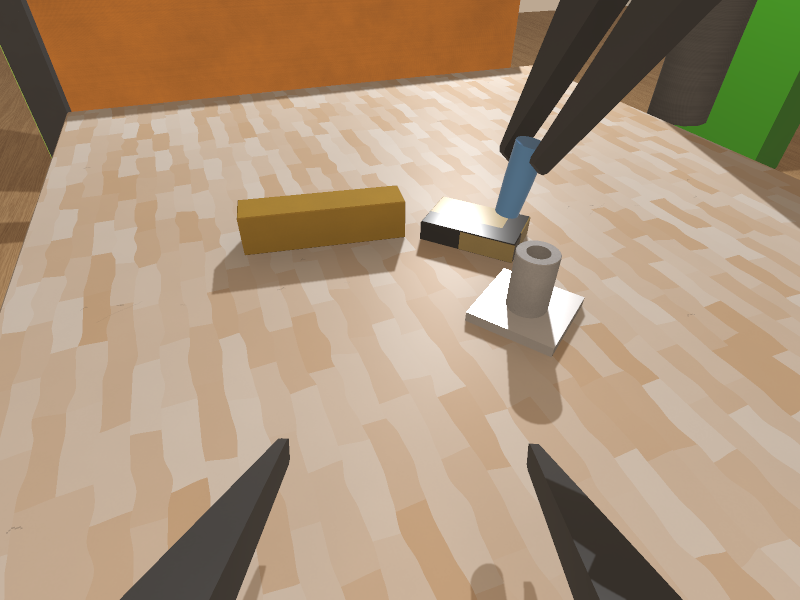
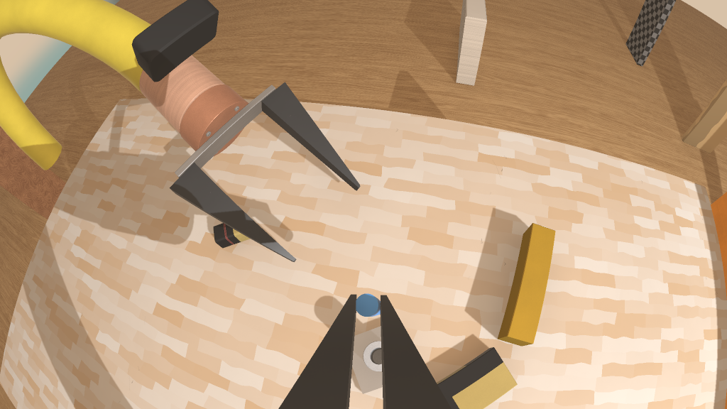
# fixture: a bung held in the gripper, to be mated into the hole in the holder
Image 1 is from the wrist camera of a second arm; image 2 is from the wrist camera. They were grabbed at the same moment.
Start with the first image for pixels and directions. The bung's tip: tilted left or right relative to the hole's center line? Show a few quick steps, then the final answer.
Tip at (506,212)
30 mm back along its center line: (531,144)
If it were straight, that would be at (518,142)
The difference has a component of 12.8 px right
At about 2.68 px/mm, that's 12.8 / 2.68 = 4.8 mm
Its tail end leans asin(4.8 / 30) = 9° that way, so its tip points left
So: left
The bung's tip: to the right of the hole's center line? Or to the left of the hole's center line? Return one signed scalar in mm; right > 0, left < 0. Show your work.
Tip at (506,212), hole at (538,252)
Gap along the axis ≈ 31.8 mm
Pushed straight in, it lands at (496,273)
Its miss has a component of 37.6 px left
Scale that way ≈ 2.15 px/mm
Offset = 37.6 / 2.15 = 17.5 mm
So: -17.5
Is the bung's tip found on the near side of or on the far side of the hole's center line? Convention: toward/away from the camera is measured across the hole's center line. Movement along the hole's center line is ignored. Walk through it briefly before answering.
Tip at (506,212), hole at (538,252)
Gap along the axis ≈ 31.8 mm
Pushed straight in, it lands at (496,273)
Its miss has a component of 28.2 px to the near side
Scale that way ≈ 1.18 px/mm
Offset = 28.2 / 1.18 = 23.9 mm
So: near side
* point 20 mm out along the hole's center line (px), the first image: (547,216)
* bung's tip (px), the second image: (375,307)
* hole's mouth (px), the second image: (378,356)
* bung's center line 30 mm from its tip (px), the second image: (366,305)
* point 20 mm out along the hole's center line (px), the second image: (377,355)
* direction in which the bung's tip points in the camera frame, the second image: [0.19, 0.35, 0.92]
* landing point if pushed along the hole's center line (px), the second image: (377,315)
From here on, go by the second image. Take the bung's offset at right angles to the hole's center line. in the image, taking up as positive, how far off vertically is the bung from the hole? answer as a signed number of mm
+29.7 mm
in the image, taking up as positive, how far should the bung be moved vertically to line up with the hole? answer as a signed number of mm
-29.7 mm
